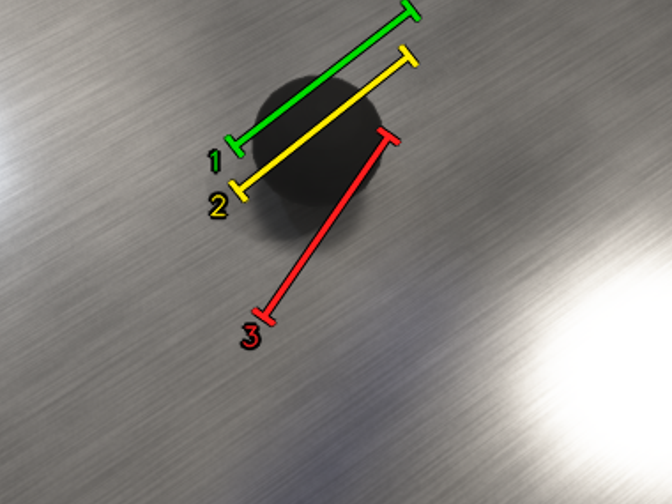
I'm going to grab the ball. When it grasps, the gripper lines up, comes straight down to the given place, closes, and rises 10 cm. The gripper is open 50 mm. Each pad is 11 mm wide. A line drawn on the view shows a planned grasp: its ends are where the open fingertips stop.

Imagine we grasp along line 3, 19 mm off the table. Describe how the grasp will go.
A finger hits the ball on the way in.
